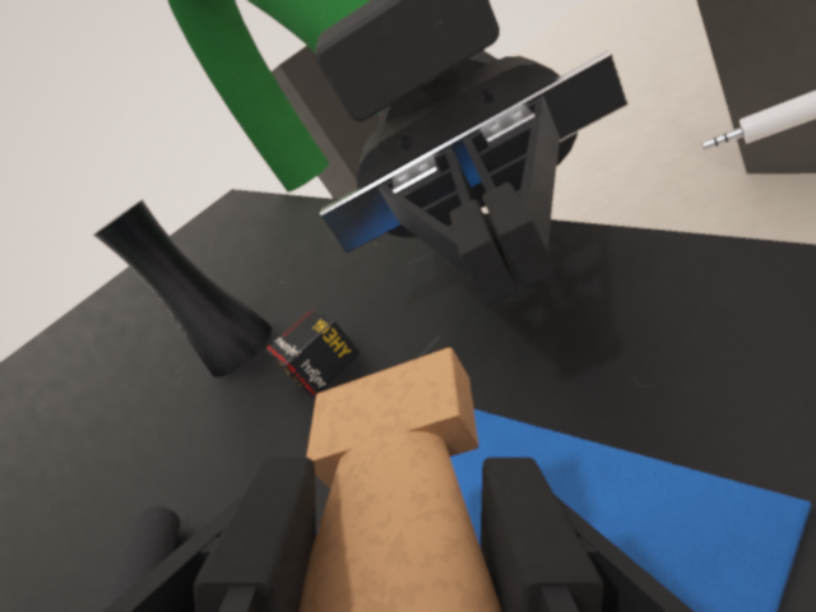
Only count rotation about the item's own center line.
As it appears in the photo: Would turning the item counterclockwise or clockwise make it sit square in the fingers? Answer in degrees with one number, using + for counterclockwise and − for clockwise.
-26.2
